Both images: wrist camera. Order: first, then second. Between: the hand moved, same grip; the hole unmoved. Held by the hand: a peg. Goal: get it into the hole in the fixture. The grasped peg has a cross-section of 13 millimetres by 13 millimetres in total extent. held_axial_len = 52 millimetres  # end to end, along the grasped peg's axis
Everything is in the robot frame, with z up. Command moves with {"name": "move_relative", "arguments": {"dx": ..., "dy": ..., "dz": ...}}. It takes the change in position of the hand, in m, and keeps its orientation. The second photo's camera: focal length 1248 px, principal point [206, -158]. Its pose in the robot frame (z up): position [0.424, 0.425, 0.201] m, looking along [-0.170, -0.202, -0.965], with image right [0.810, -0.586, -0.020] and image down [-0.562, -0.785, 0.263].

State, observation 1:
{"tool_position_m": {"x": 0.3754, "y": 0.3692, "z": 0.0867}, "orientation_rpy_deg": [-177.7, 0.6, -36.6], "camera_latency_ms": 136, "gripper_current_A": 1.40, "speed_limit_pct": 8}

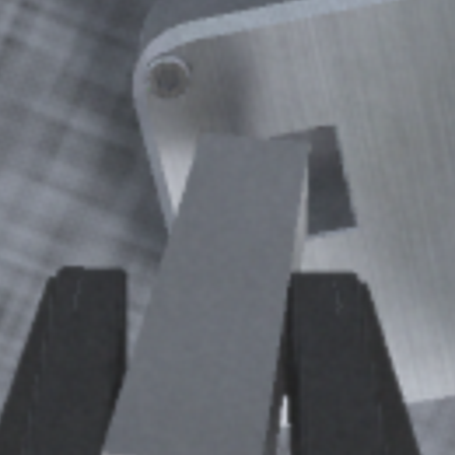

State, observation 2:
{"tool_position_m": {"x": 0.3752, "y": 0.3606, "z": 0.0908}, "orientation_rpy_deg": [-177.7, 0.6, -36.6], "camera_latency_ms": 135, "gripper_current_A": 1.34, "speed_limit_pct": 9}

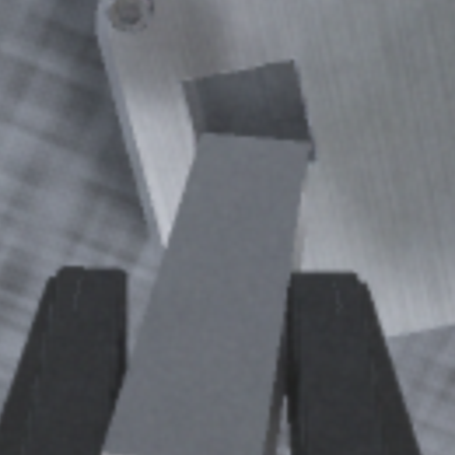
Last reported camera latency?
135 ms

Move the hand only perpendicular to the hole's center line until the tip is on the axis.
{"name": "move_relative", "arguments": {"dx": 0.0010, "dy": 0.0020, "dz": 0.0000}}

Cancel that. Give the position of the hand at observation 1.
{"x": 0.3754, "y": 0.3692, "z": 0.0867}

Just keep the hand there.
{"name": "move_relative", "arguments": {"dx": 0.0000, "dy": 0.0000, "dz": 0.0000}}
